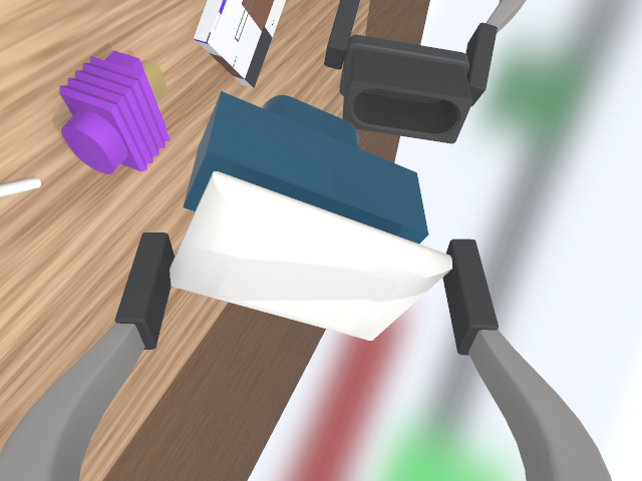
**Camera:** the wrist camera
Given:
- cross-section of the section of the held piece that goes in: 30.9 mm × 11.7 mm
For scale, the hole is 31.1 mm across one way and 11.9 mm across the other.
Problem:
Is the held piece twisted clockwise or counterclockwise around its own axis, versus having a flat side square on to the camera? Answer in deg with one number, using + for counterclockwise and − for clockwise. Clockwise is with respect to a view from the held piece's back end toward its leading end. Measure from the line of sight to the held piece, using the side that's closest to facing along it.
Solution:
-25
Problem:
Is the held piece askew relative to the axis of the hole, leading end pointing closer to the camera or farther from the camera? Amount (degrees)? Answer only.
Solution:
0°
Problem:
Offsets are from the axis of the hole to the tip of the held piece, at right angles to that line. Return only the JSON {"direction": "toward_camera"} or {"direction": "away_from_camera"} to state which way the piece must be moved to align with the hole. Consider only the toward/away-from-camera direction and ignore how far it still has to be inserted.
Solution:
{"direction": "toward_camera"}
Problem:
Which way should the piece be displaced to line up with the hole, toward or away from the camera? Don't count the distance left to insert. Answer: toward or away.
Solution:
toward
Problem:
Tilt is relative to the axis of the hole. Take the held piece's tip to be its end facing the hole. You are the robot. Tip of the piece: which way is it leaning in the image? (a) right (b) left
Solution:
b
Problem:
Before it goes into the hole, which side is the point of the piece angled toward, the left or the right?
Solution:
It's angled toward the left.
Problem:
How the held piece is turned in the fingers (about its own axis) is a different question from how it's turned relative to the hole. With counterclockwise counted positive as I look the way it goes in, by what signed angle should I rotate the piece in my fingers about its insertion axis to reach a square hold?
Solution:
25°
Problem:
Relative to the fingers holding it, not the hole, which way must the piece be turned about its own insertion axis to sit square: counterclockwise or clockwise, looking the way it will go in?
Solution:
Counterclockwise
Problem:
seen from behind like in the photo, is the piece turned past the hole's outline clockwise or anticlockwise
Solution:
clockwise
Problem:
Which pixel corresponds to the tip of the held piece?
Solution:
[311, 123]
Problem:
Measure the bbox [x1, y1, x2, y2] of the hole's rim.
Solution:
[352, 90, 458, 135]
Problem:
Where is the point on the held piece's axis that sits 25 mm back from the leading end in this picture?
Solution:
[310, 179]
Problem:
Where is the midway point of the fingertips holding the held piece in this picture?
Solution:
[309, 251]
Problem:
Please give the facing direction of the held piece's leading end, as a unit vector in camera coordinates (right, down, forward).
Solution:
[0.00, -0.74, 0.67]
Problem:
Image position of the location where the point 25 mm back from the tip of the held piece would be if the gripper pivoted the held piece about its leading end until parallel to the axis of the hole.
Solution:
[304, 179]
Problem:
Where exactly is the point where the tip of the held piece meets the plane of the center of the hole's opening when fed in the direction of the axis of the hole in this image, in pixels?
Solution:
[311, 121]
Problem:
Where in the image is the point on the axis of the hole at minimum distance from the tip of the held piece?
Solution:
[405, 116]
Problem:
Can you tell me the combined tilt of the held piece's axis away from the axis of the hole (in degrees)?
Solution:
3
